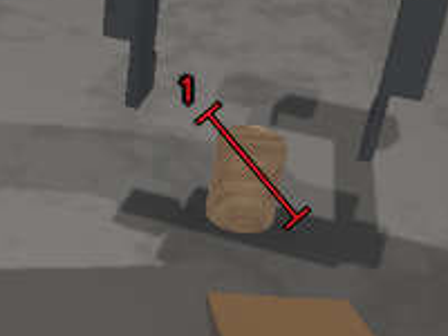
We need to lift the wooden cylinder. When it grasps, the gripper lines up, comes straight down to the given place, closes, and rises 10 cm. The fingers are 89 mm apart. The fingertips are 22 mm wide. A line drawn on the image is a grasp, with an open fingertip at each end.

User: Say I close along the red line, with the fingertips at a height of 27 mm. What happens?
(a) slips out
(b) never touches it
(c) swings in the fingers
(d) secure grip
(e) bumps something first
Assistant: d
